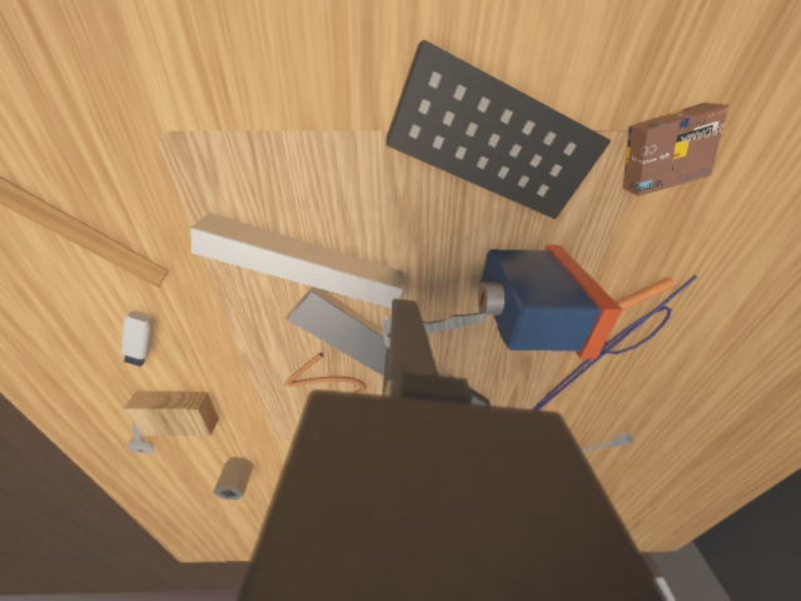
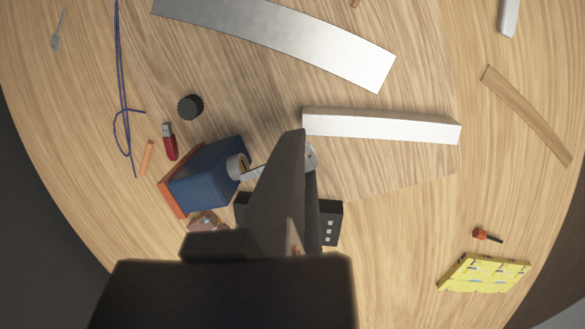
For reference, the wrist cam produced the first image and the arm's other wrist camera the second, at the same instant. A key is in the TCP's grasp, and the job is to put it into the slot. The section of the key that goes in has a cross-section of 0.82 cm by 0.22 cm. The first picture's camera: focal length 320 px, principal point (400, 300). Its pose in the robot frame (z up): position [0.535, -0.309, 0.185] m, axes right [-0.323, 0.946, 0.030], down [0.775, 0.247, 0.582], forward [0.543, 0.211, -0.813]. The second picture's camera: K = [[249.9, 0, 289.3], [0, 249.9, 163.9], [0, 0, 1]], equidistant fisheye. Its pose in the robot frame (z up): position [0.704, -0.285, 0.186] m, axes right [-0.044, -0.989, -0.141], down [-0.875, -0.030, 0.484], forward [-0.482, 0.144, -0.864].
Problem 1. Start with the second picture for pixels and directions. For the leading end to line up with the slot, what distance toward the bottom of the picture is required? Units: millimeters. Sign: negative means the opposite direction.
-9.3
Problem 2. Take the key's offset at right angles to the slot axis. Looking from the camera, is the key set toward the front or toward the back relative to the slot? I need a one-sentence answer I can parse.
It is set toward the front.
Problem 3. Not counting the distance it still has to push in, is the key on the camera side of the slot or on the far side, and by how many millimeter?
On the camera side, 14.7 mm.
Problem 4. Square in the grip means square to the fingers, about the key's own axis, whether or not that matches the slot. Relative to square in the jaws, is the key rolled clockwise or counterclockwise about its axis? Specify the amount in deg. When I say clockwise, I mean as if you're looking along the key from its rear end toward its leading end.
1° counterclockwise
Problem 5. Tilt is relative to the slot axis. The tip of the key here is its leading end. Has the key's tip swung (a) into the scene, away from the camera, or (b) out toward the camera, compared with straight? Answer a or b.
a
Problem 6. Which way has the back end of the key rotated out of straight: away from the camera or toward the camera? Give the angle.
Toward the camera, 10°
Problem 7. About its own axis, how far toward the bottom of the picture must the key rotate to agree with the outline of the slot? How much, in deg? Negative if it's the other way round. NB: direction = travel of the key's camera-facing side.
-8
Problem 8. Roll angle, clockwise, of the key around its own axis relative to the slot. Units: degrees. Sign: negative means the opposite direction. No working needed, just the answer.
-8
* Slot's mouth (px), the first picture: (482, 298)
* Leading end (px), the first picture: (486, 314)
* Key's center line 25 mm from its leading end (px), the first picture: (439, 323)
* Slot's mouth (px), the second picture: (243, 165)
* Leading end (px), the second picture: (241, 180)
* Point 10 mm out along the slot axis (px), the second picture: (256, 162)
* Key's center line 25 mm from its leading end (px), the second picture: (271, 168)
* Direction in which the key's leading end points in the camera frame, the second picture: [-0.84, 0.32, 0.43]
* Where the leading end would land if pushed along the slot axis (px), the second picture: (237, 180)
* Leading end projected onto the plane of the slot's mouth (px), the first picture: (491, 314)
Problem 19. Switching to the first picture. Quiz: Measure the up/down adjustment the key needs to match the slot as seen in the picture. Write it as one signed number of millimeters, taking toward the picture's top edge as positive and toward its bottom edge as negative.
+8.5 mm
